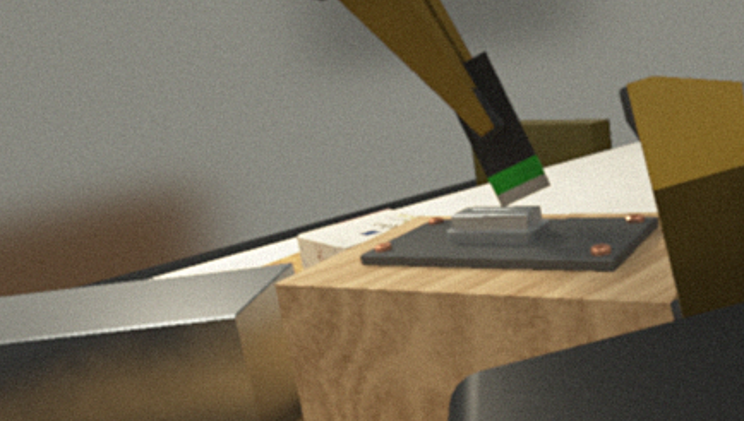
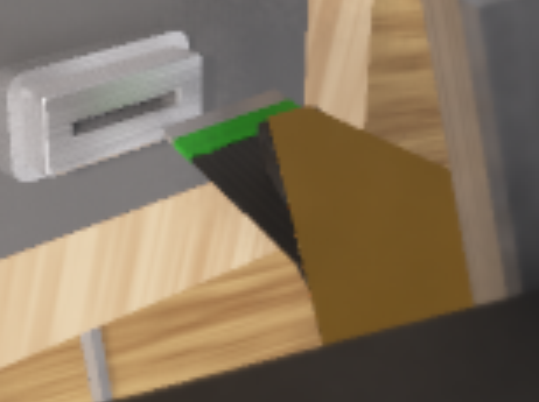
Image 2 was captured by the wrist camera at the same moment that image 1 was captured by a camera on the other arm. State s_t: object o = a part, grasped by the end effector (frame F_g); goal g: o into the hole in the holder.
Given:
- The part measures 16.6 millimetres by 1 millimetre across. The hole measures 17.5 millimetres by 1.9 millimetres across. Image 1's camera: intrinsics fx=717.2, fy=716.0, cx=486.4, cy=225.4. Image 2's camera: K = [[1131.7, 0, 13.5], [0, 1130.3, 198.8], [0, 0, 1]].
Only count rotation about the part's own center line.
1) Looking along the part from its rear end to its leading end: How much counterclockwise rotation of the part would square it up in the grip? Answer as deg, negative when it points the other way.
2

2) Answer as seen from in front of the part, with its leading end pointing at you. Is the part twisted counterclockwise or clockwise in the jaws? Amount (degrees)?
Counterclockwise, 2°
